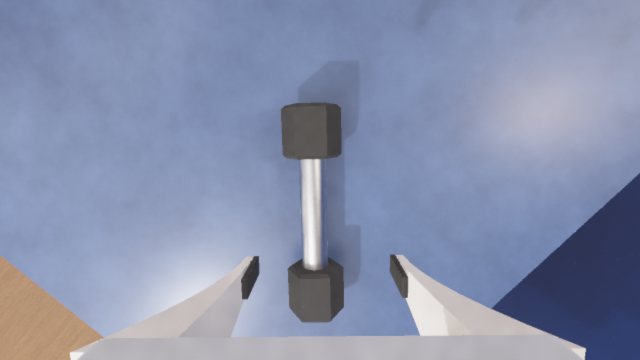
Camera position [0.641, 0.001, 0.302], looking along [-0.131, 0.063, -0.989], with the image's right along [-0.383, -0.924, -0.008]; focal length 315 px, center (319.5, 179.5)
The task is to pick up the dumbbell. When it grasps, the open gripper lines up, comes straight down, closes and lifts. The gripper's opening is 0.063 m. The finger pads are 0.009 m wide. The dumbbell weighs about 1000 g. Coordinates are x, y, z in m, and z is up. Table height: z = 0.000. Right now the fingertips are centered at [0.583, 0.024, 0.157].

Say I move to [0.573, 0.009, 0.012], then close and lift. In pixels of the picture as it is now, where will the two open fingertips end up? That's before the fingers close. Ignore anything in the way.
[308, 204] and [375, 204]

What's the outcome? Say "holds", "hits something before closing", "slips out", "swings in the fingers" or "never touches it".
hits something before closing
